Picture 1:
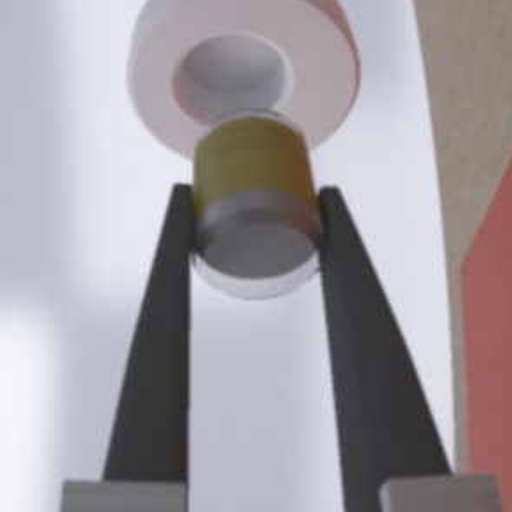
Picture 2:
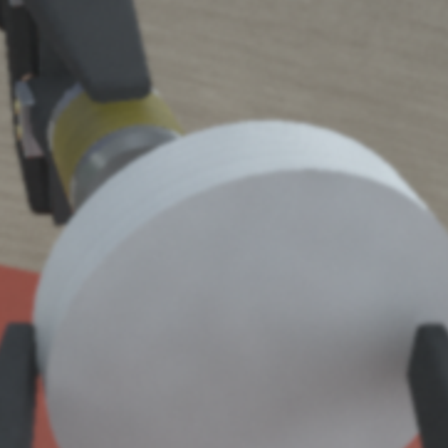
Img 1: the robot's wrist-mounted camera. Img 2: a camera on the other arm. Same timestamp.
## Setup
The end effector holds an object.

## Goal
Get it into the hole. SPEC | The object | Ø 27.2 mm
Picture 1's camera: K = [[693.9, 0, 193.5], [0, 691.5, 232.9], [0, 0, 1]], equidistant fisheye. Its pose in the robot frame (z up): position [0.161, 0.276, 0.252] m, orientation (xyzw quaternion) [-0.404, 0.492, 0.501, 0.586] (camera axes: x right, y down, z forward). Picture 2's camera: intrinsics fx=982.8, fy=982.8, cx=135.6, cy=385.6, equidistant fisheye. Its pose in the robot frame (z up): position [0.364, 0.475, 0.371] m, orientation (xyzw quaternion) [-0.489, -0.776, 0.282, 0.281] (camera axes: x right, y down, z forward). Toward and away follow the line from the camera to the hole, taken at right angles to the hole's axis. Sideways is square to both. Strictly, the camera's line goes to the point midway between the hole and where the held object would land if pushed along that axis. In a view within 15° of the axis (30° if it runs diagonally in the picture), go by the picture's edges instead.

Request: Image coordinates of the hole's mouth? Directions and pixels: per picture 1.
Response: [233, 83]

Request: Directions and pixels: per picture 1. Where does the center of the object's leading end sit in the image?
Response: [249, 149]

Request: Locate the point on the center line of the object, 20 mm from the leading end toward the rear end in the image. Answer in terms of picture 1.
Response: [255, 207]

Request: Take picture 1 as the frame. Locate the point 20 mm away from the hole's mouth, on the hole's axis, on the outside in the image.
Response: [236, 127]

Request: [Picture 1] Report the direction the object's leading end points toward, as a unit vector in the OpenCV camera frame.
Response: [0.00, -0.72, 0.69]

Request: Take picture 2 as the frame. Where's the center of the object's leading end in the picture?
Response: [144, 200]

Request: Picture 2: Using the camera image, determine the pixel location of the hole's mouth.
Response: [230, 290]

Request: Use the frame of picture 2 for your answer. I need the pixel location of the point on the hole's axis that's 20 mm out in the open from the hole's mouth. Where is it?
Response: [199, 229]

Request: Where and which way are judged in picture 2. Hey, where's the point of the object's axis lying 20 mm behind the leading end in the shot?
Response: [122, 156]

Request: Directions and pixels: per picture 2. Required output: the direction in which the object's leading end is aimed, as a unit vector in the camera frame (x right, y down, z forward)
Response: [0.22, 0.61, -0.76]

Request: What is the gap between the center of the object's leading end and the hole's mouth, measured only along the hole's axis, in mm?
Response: 36.8

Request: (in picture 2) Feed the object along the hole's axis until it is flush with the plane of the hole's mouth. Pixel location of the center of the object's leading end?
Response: [190, 307]

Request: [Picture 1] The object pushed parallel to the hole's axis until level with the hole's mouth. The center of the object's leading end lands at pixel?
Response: [242, 64]

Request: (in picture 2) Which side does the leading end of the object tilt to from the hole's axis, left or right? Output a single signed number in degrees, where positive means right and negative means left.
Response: +1.3

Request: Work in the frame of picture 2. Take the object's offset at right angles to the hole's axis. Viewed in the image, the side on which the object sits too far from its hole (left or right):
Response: Left

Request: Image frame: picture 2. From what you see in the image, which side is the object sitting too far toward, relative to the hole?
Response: The left
